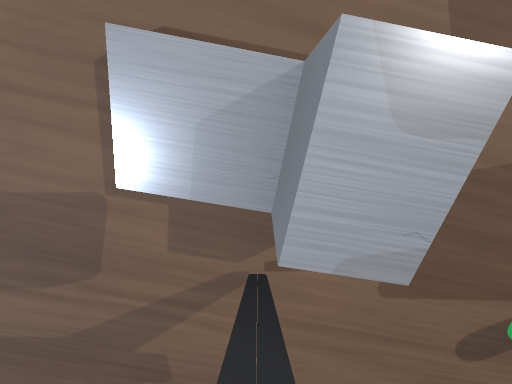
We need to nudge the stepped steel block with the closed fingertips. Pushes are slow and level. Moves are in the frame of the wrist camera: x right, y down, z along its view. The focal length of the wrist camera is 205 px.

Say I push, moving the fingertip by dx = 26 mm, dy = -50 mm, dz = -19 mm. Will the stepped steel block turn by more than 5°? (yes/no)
yes

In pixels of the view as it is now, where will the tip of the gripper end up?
[328, 165]

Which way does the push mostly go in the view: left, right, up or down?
up

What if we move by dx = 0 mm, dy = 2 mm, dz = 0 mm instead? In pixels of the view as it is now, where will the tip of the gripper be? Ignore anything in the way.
[257, 281]
